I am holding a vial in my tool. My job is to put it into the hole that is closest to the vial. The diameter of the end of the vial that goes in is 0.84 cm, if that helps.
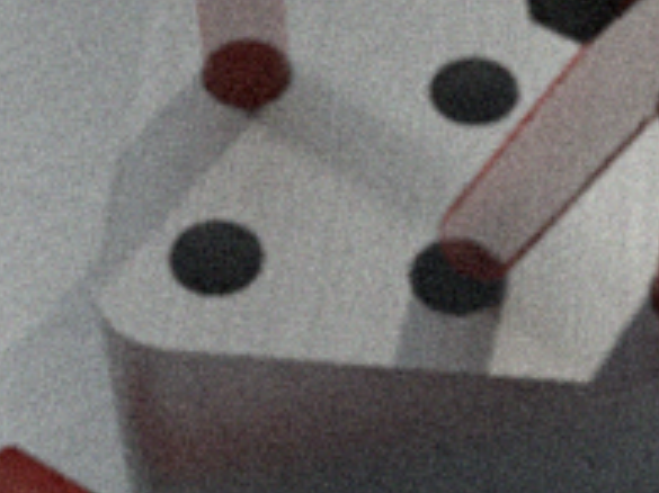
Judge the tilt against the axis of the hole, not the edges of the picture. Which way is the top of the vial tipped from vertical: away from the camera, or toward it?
toward
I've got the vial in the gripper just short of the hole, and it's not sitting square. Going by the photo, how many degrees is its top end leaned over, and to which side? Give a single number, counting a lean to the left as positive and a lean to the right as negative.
-16°
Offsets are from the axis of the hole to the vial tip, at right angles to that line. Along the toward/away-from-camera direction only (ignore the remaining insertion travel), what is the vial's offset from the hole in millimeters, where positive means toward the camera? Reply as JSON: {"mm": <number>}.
{"mm": -2.4}
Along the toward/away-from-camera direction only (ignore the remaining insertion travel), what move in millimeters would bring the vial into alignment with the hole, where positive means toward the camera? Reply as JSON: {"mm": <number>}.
{"mm": 2.4}
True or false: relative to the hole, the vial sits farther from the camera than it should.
True
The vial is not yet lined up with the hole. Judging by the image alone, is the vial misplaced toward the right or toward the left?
Toward the right
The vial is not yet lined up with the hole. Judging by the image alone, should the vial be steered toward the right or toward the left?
Toward the left
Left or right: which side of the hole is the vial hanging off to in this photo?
right
